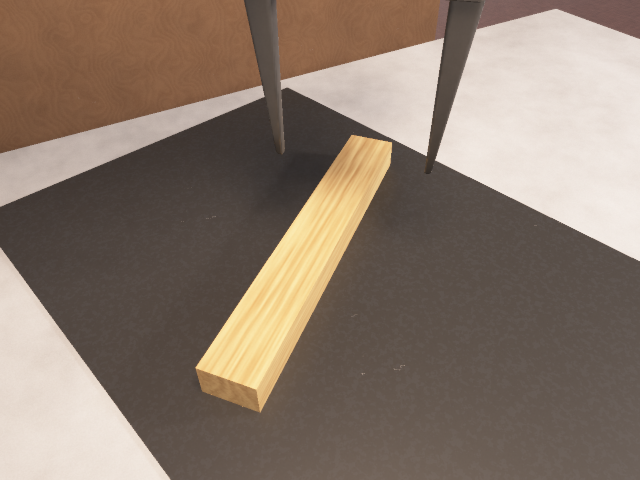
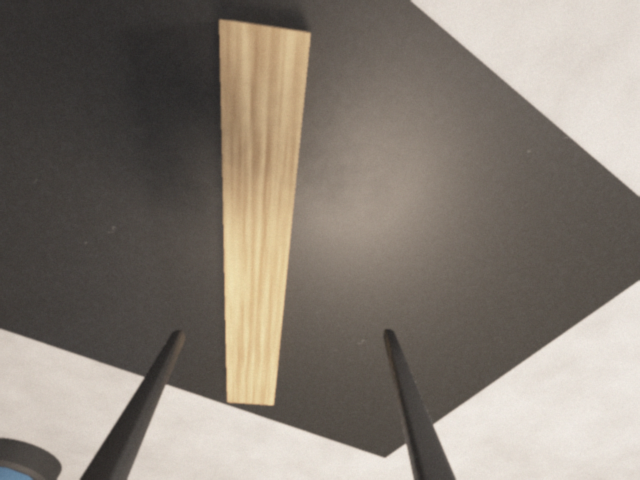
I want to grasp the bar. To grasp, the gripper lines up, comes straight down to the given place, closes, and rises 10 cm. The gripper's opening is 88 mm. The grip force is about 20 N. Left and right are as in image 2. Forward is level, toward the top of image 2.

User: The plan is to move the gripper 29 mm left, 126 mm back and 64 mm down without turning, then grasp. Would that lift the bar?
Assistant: Yes.
